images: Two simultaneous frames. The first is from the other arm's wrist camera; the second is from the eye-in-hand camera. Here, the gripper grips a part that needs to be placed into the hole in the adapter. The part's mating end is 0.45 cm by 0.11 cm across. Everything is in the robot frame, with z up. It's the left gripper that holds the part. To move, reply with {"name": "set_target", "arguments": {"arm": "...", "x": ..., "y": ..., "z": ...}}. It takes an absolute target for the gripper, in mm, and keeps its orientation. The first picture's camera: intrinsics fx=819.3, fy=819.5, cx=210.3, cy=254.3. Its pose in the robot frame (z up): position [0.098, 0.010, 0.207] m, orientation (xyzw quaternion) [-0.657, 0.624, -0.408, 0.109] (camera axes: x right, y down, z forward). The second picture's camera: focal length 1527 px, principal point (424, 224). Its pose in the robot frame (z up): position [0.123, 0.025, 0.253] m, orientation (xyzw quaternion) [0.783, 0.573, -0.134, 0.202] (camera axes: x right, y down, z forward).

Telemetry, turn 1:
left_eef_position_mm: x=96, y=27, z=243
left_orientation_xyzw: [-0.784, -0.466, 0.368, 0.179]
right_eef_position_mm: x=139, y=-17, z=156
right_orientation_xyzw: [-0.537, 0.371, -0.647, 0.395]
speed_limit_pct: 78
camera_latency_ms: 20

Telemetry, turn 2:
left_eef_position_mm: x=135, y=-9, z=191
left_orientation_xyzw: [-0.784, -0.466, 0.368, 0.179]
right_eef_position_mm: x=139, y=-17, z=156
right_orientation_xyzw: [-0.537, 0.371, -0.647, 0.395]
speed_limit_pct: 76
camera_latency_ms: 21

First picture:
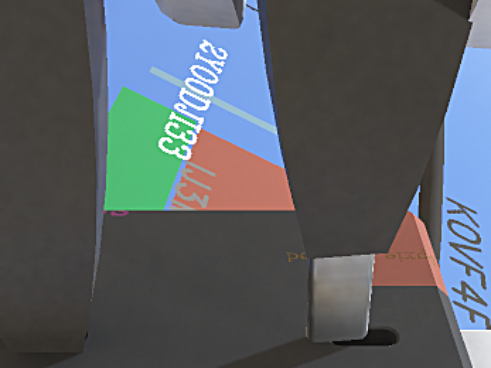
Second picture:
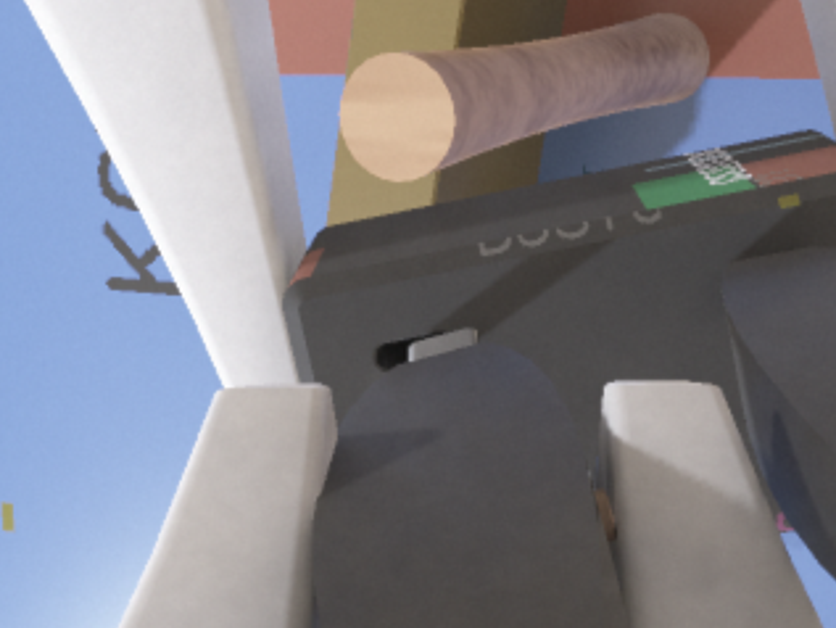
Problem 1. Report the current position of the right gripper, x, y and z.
x=139, y=-17, z=156
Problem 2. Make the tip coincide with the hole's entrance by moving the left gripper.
{"name": "set_target", "arguments": {"arm": "left", "x": 135, "y": -11, "z": 192}}
